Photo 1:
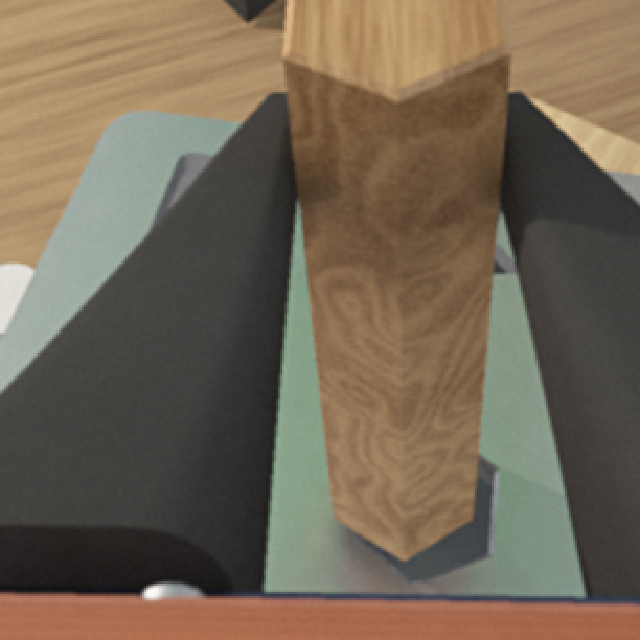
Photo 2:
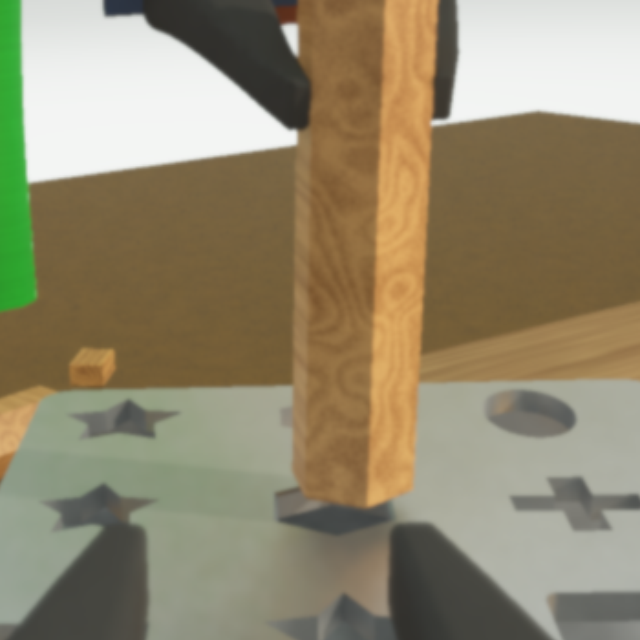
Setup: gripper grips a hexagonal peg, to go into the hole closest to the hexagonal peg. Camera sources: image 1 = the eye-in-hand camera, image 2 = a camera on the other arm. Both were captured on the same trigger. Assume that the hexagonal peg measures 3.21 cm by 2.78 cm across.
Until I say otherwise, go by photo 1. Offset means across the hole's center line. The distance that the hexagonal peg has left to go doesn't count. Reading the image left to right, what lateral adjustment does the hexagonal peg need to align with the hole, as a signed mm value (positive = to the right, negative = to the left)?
+5 mm
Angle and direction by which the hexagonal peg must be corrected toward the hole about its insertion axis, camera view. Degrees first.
10.4° clockwise
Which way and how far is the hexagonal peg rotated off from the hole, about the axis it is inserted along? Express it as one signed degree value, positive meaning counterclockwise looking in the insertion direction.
+10.4°
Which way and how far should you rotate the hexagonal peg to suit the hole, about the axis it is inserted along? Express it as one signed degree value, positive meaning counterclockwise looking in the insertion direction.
-10.4°
